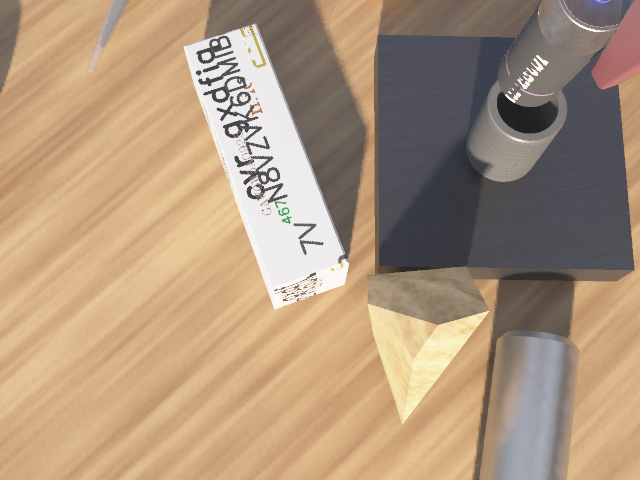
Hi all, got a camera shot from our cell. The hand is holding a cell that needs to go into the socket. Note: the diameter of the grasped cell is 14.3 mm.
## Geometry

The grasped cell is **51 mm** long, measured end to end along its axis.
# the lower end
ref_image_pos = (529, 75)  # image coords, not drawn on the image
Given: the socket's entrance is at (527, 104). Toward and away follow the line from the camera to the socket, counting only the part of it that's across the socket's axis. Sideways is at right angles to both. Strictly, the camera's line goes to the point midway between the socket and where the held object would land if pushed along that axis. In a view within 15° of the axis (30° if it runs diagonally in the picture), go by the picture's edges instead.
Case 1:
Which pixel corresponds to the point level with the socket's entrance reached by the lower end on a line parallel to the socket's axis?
(510, 109)

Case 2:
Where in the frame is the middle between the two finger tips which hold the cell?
(580, 31)

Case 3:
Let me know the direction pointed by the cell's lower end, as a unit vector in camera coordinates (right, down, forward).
[0.01, 0.10, 1.00]

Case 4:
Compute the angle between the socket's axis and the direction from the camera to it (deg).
28.1

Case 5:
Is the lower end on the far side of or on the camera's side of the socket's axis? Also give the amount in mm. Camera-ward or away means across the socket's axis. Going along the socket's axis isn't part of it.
3.4 mm to the camera's side

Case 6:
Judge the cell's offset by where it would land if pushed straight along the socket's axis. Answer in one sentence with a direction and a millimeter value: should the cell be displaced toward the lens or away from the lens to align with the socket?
It should be displaced 3.4 mm away from the lens.

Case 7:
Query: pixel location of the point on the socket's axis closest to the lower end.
(548, 70)

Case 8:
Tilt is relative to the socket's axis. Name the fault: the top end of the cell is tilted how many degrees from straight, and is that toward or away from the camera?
9.2 degrees toward the camera

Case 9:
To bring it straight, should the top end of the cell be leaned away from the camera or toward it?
Lean it 9.2 degrees away from the camera.
